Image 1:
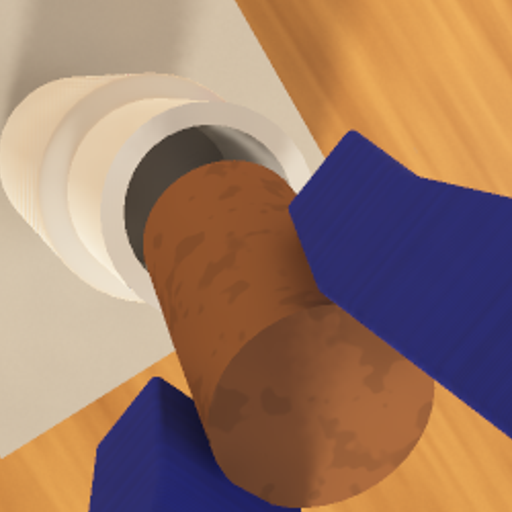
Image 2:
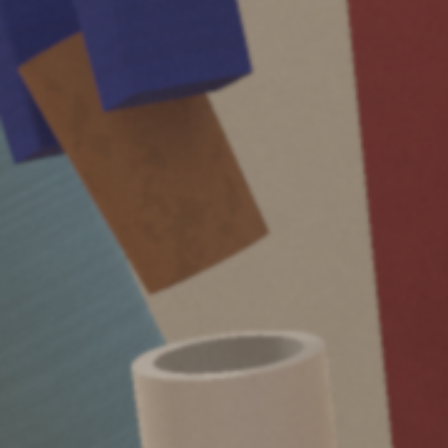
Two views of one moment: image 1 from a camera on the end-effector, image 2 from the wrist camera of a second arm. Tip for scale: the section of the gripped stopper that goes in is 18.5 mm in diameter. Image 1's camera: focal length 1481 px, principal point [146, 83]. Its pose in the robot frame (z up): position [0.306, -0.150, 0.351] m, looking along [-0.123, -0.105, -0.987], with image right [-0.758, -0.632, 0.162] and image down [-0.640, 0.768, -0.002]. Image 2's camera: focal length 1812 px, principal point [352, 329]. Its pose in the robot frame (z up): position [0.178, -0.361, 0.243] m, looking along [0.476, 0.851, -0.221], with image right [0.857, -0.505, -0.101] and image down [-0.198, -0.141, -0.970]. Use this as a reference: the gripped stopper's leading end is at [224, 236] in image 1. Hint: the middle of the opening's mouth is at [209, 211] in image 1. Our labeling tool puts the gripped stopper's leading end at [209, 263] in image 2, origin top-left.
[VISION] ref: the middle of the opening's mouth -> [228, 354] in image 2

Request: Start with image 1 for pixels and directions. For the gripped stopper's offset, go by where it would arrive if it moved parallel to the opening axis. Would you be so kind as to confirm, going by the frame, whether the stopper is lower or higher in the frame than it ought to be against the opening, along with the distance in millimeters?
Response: Lower, 1.6 mm
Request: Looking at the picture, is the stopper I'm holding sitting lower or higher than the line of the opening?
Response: lower
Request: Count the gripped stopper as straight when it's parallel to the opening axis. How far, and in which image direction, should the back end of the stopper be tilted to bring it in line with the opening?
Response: 3° to the left
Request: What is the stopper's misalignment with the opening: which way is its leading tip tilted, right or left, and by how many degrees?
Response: Left, 3 degrees
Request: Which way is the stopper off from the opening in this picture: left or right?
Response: left
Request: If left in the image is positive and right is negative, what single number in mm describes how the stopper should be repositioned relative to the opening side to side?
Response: -0.9 mm
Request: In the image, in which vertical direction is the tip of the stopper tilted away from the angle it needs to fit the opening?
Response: Up
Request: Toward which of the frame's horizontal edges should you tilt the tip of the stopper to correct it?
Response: Toward the bottom edge
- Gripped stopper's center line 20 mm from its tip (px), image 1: [281, 336]
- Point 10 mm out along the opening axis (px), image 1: [229, 219]
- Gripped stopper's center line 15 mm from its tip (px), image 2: [153, 155]
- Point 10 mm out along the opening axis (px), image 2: [219, 276]
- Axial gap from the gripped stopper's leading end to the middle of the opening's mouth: 11.5 mm
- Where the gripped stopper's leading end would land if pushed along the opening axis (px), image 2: [220, 352]
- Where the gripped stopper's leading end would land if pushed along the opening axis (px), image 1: [201, 225]
